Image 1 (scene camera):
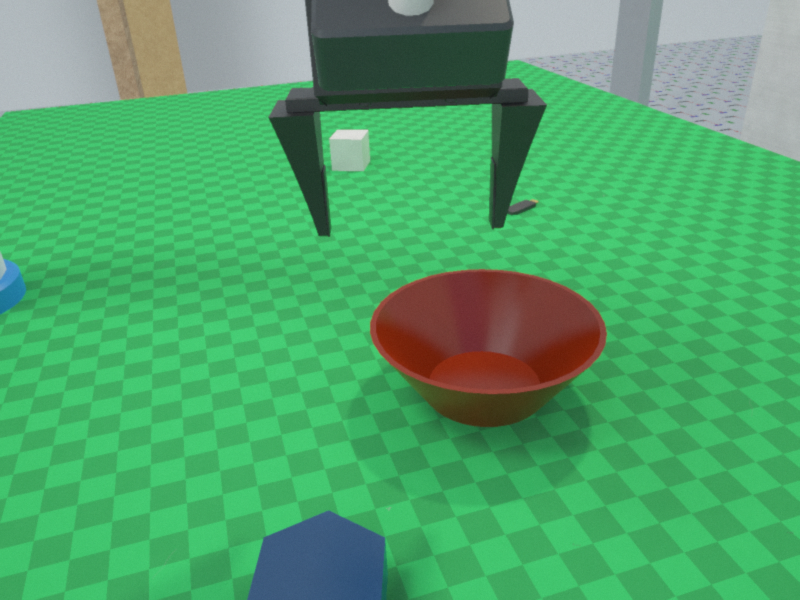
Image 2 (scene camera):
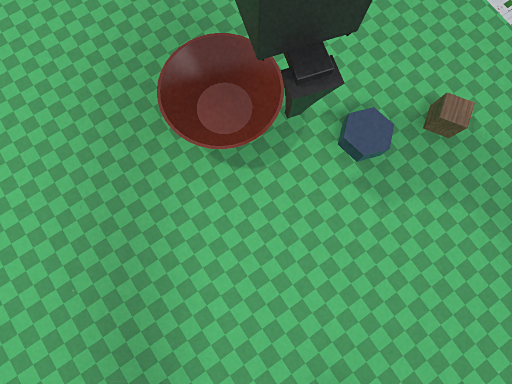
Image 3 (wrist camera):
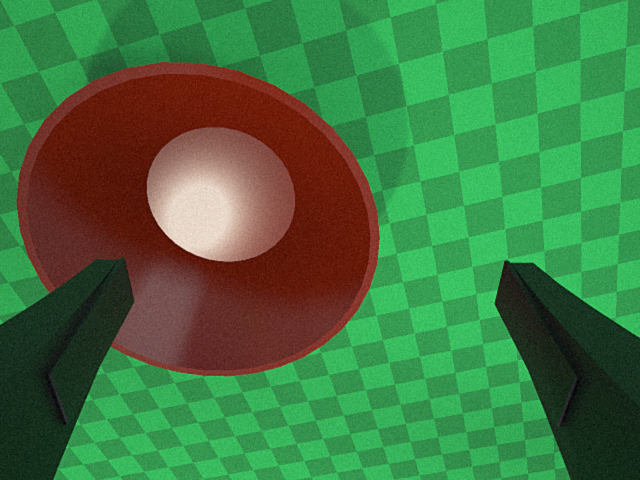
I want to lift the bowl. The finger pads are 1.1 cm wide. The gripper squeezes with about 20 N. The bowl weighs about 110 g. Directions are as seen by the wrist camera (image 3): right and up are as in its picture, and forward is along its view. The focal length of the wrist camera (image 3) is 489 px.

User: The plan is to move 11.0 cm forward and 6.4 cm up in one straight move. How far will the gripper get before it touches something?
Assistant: About 10.6 cm

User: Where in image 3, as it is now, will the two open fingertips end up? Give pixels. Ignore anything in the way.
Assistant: (229, 110) and (403, 112)

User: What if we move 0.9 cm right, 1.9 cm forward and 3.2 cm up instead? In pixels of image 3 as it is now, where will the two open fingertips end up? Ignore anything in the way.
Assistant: (198, 142) and (507, 145)

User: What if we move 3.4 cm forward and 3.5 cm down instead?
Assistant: (178, 399) and (453, 400)
